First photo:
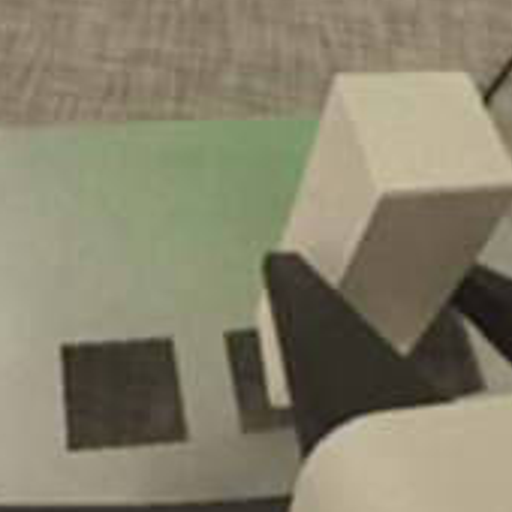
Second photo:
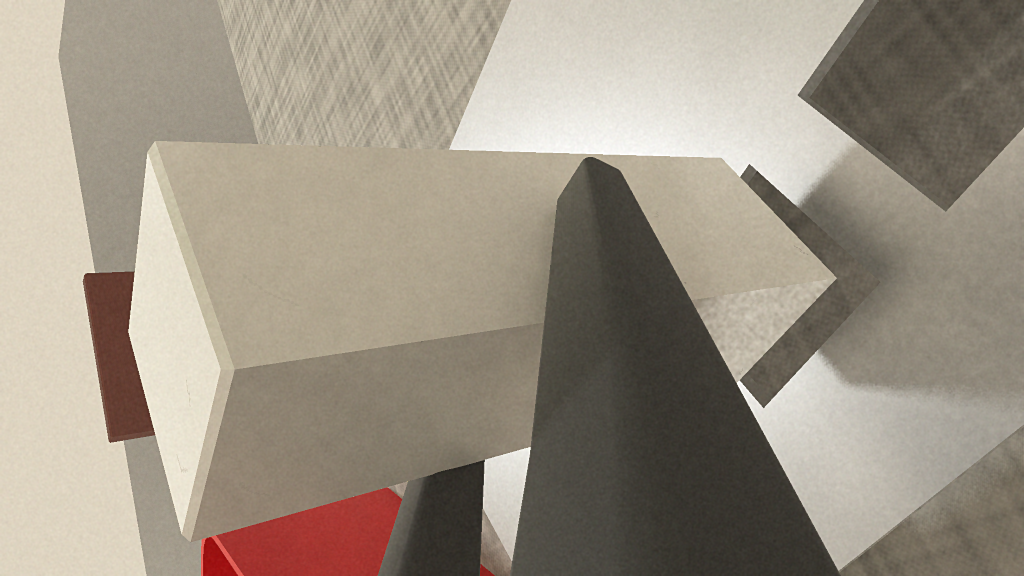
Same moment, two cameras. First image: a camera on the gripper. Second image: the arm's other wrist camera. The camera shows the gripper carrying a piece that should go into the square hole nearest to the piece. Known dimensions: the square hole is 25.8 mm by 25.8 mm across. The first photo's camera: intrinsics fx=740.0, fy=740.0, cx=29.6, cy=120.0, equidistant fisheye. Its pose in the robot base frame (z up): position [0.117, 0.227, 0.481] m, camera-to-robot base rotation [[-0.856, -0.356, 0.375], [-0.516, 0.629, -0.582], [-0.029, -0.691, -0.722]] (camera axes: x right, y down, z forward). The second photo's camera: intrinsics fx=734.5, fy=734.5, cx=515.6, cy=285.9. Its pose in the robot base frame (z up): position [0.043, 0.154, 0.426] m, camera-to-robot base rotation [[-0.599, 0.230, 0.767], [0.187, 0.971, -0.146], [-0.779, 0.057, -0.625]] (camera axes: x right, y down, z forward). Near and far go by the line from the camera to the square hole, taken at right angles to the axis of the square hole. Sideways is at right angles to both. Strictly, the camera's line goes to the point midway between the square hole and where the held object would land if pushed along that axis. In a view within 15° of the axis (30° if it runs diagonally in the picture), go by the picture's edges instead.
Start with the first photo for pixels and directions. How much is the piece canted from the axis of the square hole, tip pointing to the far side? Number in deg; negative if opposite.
+1.7
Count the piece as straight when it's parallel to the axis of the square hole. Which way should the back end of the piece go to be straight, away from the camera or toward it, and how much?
Away from the camera, 1.7 degrees.
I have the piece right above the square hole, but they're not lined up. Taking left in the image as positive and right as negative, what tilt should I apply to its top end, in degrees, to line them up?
-1.5°
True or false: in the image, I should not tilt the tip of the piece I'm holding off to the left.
False
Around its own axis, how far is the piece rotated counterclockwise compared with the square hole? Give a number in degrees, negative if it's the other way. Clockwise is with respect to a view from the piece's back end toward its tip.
-3.1
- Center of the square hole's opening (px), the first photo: x=287, y=375
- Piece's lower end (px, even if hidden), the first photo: x=313, y=354
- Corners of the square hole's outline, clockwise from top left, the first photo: x=222, y=331, x=325, y=319, x=352, y=418, x=242, y=435
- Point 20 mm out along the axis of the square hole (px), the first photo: x=312, y=334
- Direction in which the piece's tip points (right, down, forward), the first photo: [0.07, 0.69, 0.72]
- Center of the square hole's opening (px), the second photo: x=756, y=286
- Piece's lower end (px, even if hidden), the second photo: x=727, y=275
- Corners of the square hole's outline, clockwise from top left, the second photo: x=749, y=163, x=880, y=282, x=763, y=408, x=661, y=289
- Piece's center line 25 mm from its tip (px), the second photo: x=595, y=292
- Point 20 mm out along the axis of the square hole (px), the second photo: x=669, y=294
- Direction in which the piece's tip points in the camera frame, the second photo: [0.79, -0.09, 0.60]
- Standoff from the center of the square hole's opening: 10 mm
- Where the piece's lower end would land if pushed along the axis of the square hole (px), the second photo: x=770, y=272
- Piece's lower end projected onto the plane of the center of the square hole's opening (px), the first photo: x=300, y=374
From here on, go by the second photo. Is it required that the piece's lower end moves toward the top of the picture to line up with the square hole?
No
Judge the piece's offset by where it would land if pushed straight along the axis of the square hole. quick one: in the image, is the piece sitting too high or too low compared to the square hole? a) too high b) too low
a
